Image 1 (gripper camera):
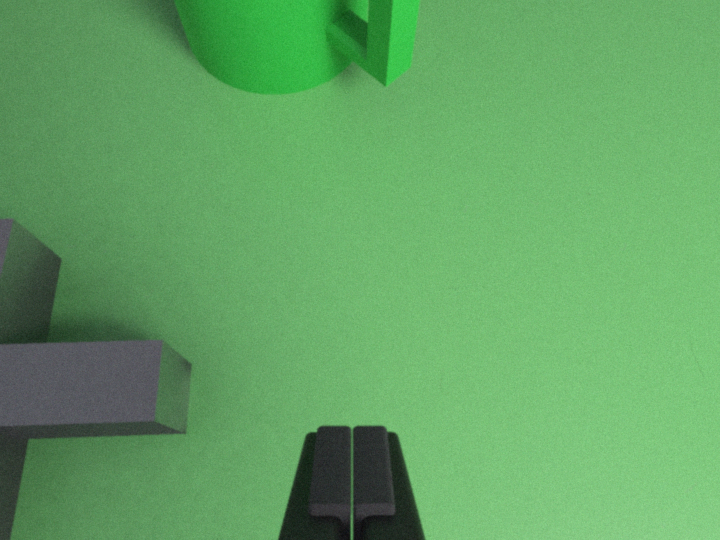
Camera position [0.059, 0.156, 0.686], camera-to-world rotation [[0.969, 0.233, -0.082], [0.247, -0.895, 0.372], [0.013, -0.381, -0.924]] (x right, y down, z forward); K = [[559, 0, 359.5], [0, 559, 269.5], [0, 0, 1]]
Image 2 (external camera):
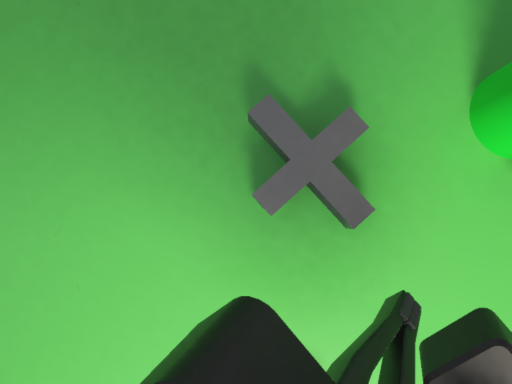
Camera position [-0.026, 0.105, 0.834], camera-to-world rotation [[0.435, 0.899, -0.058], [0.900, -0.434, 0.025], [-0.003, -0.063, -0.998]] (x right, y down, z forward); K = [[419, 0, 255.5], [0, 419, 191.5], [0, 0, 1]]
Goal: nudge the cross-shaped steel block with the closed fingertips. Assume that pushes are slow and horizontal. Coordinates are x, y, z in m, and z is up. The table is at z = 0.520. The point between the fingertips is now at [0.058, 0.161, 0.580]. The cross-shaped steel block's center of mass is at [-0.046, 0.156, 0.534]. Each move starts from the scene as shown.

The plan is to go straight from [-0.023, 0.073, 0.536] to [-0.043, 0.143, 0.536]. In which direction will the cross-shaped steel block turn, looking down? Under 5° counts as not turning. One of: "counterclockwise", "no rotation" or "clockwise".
no rotation

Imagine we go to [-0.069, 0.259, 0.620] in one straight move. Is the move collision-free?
Yes

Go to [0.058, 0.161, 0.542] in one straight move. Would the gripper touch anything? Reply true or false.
false

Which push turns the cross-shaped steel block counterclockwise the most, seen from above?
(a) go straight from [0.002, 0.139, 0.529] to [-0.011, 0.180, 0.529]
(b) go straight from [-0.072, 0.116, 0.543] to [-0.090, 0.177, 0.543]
(a)

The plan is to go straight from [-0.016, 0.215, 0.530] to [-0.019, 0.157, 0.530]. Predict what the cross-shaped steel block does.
It slides, and turns clockwise by about 40° (seen from above).

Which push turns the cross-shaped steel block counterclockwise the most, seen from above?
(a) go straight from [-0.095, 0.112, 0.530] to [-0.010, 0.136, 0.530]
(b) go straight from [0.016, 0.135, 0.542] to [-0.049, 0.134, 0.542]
(a)

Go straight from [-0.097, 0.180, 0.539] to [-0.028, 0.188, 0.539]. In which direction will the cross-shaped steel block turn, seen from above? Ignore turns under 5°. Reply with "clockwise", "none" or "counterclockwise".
clockwise

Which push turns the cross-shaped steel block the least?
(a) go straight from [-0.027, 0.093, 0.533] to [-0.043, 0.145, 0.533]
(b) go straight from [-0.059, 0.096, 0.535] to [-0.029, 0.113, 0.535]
(a)

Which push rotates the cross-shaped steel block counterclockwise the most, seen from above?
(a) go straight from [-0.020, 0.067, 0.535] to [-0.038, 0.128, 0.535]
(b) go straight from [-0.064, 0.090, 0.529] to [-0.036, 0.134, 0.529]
(b)
